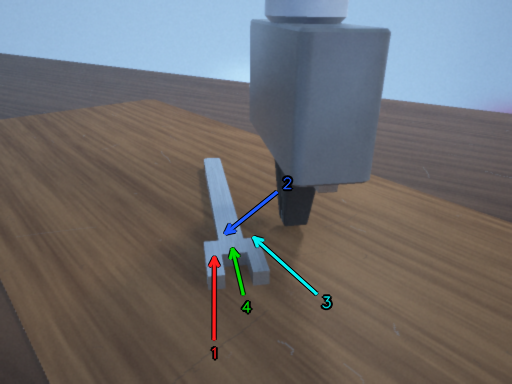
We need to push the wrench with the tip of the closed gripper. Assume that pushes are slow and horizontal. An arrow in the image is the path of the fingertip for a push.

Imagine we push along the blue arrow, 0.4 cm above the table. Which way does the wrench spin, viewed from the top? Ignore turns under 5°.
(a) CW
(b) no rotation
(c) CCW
a
